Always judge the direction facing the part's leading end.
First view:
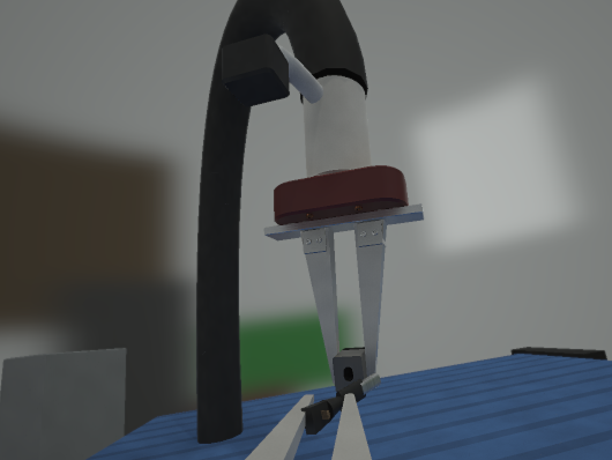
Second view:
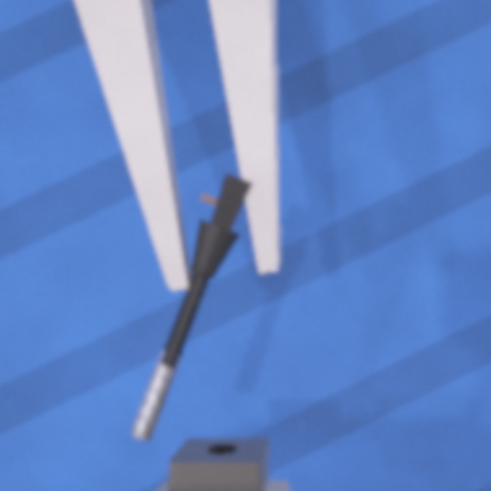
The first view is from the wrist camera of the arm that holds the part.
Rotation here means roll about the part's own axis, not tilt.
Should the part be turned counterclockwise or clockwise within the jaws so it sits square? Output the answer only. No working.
Counterclockwise
